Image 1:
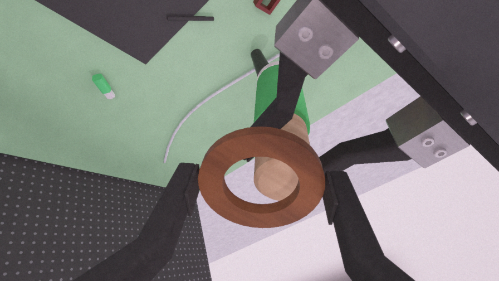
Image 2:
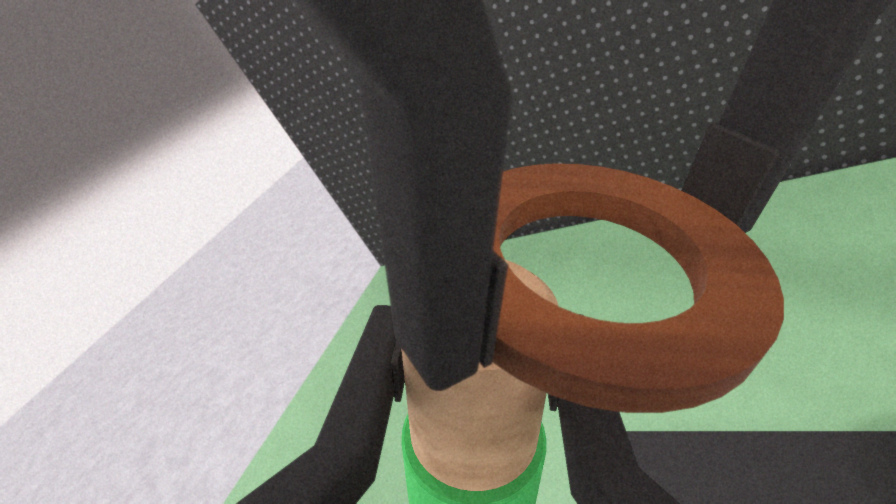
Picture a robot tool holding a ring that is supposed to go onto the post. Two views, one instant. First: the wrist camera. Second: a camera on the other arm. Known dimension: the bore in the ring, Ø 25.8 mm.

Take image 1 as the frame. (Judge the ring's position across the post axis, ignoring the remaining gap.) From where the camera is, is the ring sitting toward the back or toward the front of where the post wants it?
front
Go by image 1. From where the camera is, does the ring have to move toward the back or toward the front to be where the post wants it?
back
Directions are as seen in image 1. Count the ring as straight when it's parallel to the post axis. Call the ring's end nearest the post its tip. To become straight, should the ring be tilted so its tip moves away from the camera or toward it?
It should be tilted so its tip moves toward the camera.
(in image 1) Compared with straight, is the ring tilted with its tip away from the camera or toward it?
It's tilted with its tip away from the camera.
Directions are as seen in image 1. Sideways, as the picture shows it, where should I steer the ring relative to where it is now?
Further right
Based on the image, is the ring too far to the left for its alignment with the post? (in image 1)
Yes
